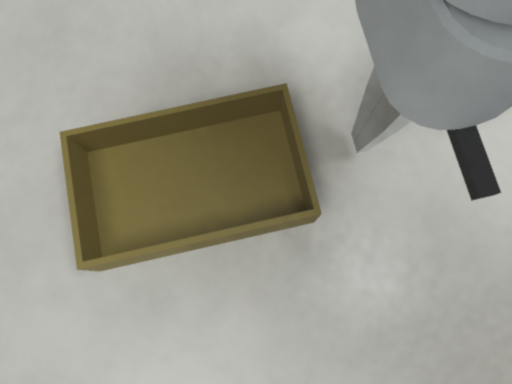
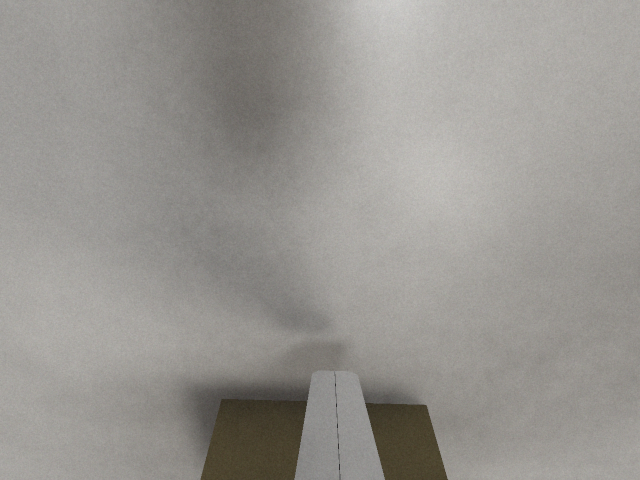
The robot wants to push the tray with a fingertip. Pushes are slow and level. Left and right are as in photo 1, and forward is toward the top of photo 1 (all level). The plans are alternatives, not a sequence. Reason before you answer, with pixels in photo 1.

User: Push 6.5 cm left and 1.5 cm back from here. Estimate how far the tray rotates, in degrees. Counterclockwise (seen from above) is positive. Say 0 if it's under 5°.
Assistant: Center of mass: [193, 181]
Path: [358, 142] to [266, 163]
The line of the push goes through the center of mass.
That leaves almost no lever to turn it.
Answer: 0

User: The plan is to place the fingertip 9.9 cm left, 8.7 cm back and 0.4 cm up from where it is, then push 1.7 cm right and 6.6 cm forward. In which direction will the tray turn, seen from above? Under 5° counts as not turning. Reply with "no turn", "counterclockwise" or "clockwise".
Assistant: Center of mass: [193, 181]
Path: [212, 269] to [240, 171]
Looking along the push, its line passes 3.1 cm right of the center of mass.
Pushing on the right turns it counterclockwise.
Answer: counterclockwise

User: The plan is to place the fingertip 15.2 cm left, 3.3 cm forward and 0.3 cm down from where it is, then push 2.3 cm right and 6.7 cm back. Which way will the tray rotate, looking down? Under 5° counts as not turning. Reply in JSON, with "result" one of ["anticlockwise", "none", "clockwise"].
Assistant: Center of mass: [193, 181]
Path: [145, 101] to [172, 191]
Looking along the push, its line passes 1.6 cm right of the center of mass.
Pushing on the right turns it counterclockwise.
Answer: {"result": "anticlockwise"}
